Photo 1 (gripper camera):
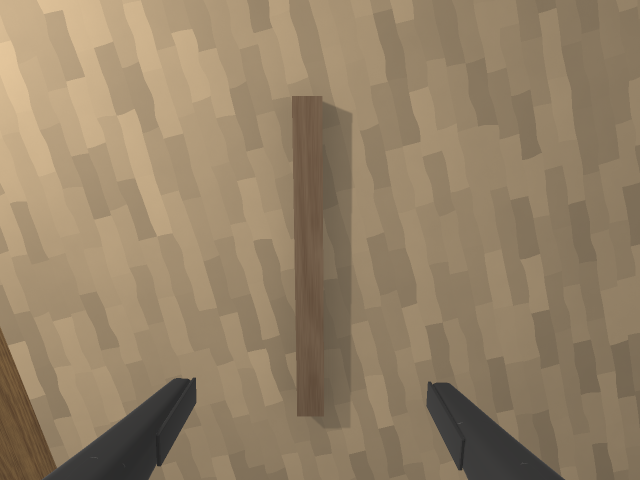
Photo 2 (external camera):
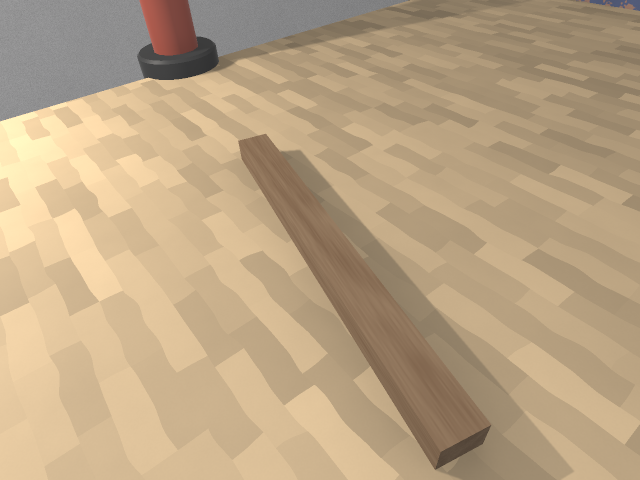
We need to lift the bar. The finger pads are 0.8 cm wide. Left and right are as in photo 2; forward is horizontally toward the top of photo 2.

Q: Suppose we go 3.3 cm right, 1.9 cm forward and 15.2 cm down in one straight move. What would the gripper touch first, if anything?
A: Nothing
